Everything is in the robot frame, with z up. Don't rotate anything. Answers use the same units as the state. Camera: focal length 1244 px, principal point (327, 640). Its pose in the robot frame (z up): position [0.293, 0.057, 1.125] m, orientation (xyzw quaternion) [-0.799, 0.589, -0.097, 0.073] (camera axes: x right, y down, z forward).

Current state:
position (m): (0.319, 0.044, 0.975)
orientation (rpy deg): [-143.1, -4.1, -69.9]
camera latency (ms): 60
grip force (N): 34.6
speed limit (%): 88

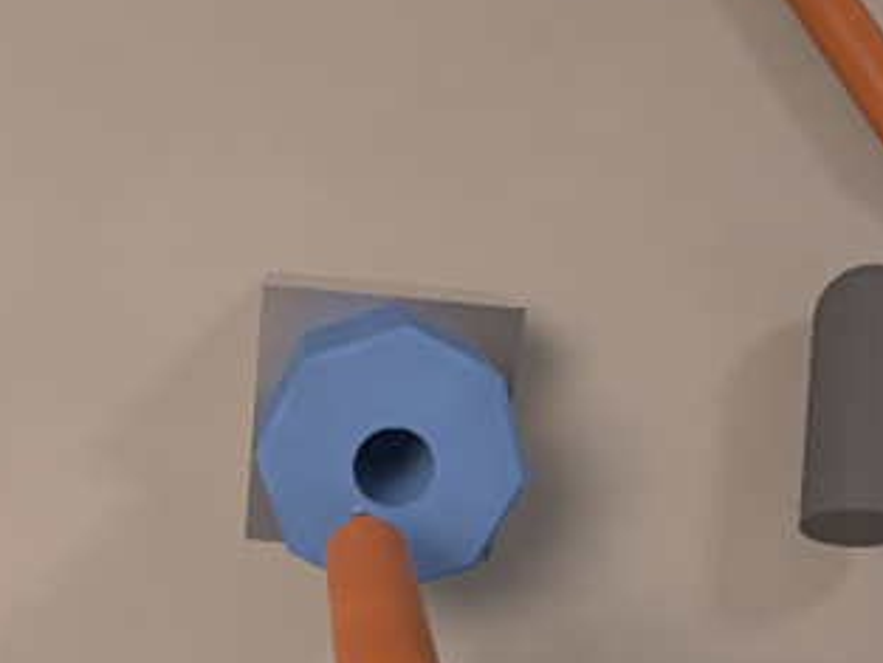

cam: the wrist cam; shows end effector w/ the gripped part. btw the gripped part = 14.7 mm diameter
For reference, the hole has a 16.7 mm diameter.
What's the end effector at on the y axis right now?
0.044
